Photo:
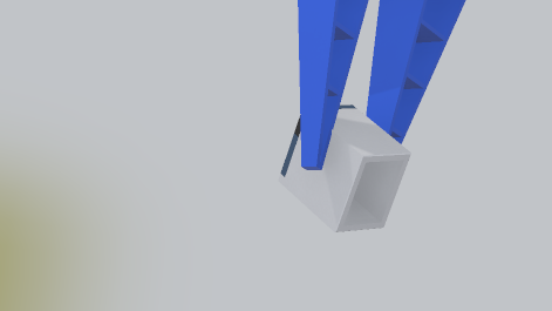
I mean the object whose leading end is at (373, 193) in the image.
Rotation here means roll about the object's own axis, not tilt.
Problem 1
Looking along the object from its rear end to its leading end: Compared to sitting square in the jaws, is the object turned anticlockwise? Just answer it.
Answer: no

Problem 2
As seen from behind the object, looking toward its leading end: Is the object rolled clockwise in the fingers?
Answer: yes
